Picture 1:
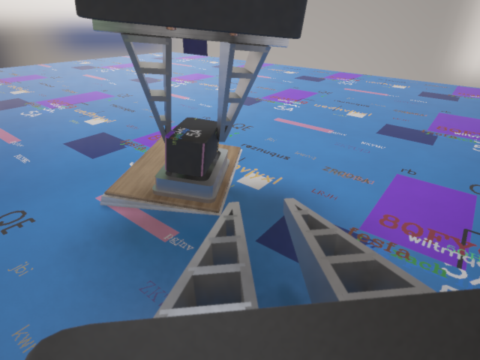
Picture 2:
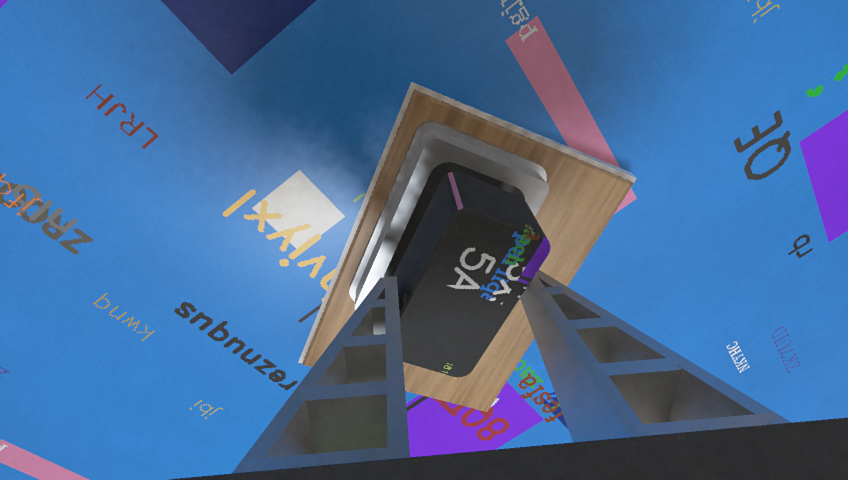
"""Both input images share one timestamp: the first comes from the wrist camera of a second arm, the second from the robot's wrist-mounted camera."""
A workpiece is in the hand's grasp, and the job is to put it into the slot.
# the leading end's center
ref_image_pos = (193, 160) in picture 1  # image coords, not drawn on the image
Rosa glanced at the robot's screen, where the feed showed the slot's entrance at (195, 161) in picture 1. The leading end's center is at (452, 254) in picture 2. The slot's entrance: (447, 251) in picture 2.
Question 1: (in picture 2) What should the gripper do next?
Move the workpiece 1.0 mm left. Then slide it straight in.
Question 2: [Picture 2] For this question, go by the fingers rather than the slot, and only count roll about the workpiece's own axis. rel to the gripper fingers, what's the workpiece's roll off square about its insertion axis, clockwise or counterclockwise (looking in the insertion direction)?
clockwise
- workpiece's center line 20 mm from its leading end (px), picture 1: (195, 133)
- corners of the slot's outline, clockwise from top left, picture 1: (185, 145), (222, 150), (207, 182), (162, 175)
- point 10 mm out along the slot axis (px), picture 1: (195, 149)
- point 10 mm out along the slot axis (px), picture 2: (452, 268)
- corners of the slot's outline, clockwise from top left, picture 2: (437, 156), (531, 193), (455, 330), (370, 305)
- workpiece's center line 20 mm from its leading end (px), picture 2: (461, 293)
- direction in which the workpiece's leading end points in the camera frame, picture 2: [-0.07, -0.49, 0.87]
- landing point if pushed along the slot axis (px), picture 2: (451, 252)
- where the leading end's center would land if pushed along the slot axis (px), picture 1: (193, 161)
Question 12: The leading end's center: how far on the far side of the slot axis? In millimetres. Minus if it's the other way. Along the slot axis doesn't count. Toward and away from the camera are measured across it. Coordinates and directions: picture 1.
0.3
